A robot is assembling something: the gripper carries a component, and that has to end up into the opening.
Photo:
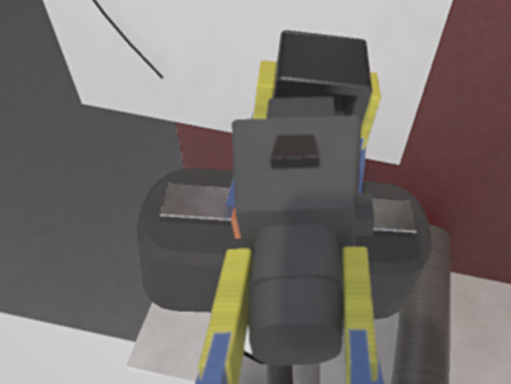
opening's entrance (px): (318, 115)
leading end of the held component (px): (302, 118)
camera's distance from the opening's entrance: 18.8 cm
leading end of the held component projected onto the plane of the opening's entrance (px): (302, 113)
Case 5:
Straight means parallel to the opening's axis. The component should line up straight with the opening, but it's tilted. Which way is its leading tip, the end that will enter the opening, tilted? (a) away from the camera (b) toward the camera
a
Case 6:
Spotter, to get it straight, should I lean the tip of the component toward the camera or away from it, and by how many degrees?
Toward the camera, 2°
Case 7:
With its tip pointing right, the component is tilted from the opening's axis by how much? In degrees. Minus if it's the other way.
-1
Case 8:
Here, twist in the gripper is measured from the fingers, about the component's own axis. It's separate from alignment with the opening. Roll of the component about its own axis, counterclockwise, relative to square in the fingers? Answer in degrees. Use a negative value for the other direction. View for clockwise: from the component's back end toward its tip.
0
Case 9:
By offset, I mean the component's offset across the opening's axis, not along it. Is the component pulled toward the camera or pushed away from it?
pulled
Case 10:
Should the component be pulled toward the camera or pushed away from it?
pushed
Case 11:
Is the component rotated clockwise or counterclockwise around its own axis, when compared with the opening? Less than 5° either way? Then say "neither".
counterclockwise
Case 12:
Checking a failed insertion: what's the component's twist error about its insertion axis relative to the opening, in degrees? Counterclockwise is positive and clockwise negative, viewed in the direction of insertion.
10°
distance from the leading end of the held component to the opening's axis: 6.2 mm
